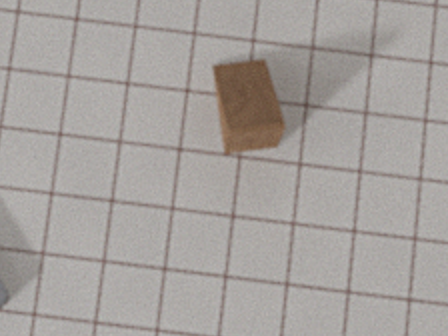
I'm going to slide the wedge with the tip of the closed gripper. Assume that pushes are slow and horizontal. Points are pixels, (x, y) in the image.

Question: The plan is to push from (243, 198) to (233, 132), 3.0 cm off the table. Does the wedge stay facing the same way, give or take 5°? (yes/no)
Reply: no
